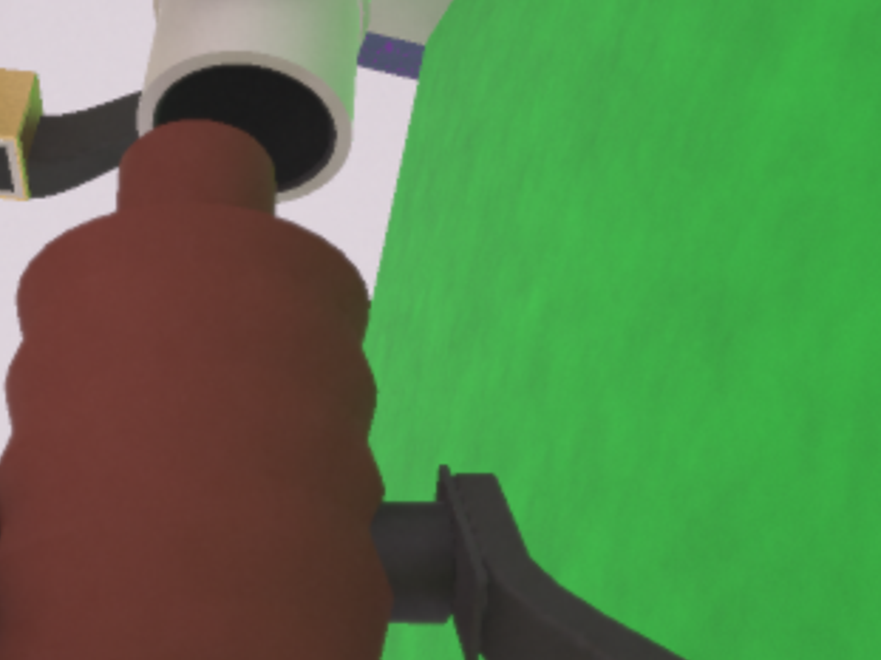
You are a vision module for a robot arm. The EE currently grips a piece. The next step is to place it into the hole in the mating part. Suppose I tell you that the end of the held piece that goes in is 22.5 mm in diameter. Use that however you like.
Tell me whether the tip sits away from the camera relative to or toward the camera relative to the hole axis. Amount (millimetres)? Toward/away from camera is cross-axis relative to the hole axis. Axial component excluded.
Toward, 0.4 mm
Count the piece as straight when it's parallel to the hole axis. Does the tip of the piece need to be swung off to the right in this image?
Yes.
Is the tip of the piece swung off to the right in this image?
No.
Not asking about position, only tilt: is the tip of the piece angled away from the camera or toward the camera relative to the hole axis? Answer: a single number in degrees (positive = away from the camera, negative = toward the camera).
0
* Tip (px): (196,172)
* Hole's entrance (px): (243,134)
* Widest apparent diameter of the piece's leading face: 148 px
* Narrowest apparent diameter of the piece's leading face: 99 px
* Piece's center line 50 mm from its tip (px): (189,488)
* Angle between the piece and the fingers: 32°
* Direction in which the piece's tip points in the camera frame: [0.01, -0.84, 0.55]
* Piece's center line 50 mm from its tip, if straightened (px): (145,482)
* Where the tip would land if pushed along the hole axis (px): (204,126)
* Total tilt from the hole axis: 6°
